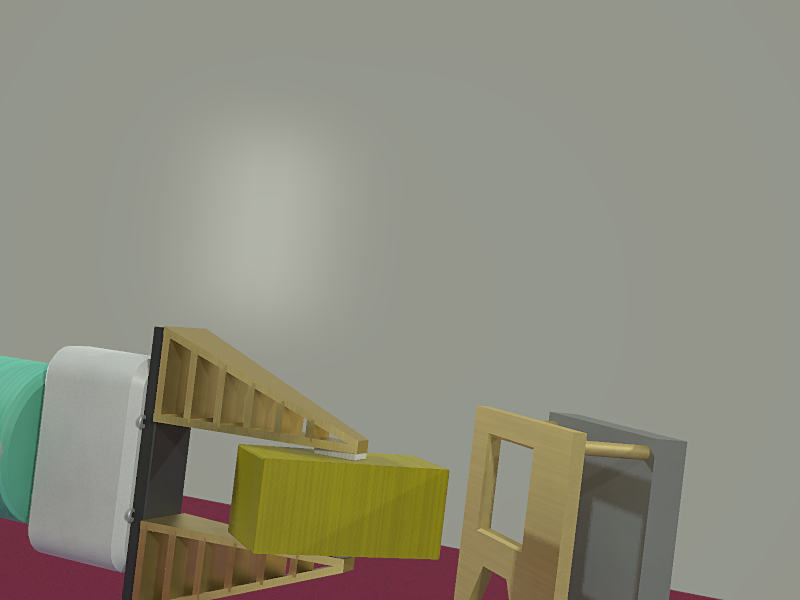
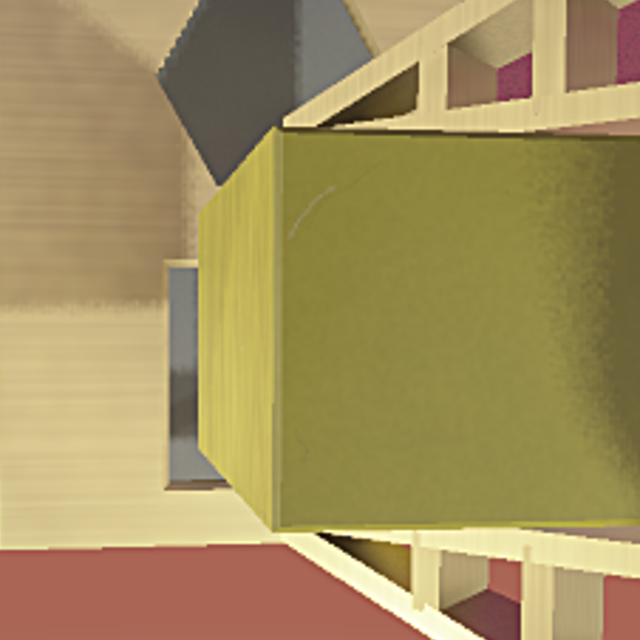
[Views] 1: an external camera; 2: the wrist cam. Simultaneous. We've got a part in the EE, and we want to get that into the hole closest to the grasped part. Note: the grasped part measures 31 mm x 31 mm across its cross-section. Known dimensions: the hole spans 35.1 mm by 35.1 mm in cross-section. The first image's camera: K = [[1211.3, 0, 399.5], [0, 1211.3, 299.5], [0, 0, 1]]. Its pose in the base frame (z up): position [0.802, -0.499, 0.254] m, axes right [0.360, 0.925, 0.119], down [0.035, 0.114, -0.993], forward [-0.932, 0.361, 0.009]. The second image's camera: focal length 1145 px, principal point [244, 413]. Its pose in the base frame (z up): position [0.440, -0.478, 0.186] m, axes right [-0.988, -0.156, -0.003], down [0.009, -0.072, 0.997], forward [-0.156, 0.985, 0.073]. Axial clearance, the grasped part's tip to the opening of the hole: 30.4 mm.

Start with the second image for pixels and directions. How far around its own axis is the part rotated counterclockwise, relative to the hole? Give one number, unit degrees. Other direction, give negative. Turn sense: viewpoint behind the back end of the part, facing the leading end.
0

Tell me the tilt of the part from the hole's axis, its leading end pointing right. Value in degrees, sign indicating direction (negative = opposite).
2

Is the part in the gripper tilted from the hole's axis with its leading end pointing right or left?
right

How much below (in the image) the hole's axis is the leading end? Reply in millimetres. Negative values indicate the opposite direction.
-7.1

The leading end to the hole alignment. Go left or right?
right
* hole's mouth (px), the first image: [504, 490]
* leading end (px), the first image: [426, 505]
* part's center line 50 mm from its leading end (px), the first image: [293, 499]
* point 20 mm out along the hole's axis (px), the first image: [454, 487]
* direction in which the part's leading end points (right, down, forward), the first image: [0.91, 0.11, 0.39]
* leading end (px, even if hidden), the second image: [311, 332]
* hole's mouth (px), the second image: [277, 375]
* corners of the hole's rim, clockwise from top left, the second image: [168, 265], [383, 268], [380, 480], [169, 484]
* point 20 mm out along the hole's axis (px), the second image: [302, 380]
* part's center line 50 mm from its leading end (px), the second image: [411, 332]
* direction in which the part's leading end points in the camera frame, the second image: [-0.13, -0.07, 0.99]
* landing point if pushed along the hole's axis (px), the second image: [271, 331]
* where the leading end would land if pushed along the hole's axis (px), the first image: [503, 510]
